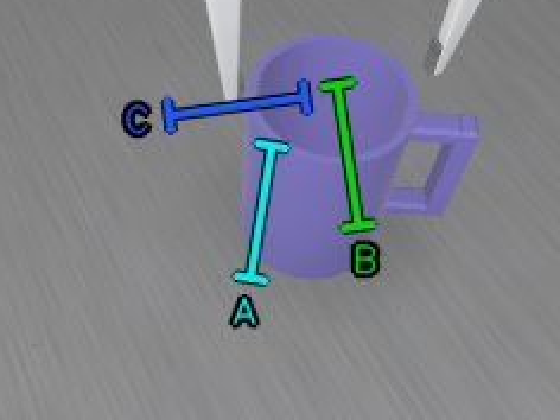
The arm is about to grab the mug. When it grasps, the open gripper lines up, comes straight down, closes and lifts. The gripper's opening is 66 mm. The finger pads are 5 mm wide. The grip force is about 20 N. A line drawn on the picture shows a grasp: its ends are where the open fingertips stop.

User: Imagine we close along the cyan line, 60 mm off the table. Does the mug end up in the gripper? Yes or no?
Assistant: Yes
